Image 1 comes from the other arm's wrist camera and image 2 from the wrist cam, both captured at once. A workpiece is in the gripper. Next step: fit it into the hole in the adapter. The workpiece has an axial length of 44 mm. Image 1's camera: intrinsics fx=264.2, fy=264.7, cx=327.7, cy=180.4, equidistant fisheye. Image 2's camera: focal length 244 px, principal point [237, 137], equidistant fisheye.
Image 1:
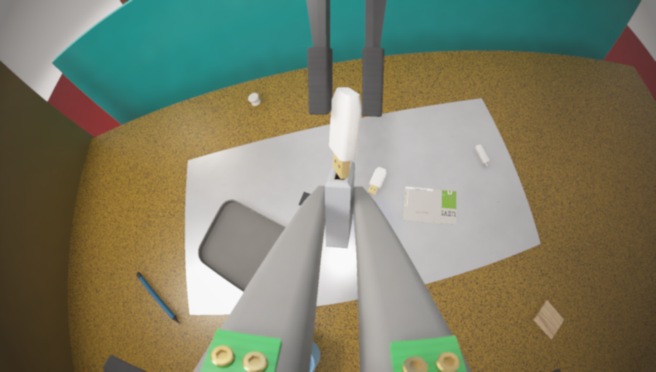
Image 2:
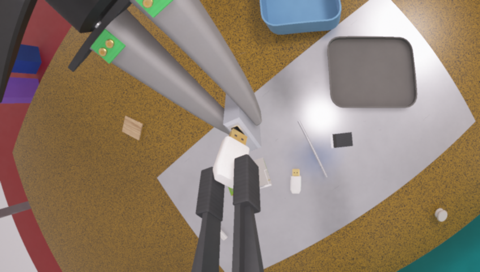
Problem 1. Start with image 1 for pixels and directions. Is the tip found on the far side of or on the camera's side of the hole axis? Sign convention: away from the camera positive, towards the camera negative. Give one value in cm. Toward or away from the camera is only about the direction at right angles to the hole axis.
0.01
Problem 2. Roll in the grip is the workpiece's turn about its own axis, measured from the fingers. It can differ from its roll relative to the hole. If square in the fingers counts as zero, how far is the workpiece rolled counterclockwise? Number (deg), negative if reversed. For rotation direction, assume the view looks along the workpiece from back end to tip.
29
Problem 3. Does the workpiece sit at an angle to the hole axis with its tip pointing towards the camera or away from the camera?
Away
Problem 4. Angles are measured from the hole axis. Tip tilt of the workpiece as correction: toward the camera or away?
As correction, the tip should be tilted 10° toward the camera.
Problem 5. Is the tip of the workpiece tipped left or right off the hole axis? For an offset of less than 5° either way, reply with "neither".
neither
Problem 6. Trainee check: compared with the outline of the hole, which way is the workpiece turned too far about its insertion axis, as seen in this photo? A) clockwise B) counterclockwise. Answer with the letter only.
B
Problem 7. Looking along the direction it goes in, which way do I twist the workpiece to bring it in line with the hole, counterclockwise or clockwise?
Twist it 29° clockwise.
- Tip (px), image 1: [340, 172]
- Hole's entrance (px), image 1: [340, 174]
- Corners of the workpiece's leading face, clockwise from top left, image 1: [332, 167], [340, 165], [348, 177], [340, 179]
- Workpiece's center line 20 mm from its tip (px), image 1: [343, 138]
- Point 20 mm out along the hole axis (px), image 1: [340, 138]
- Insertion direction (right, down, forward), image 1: [0.01, 0.90, 0.43]
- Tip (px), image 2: [238, 134]
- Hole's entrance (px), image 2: [238, 132]
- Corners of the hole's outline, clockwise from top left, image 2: [230, 128], [237, 125], [246, 137], [240, 139]
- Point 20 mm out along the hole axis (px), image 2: [238, 154]
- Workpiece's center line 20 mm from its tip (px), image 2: [233, 153]
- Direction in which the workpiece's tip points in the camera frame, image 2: [0.17, -0.63, 0.76]
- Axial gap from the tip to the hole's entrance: 0.14 cm
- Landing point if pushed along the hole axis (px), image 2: [238, 132]
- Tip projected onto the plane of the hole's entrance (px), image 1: [340, 174]
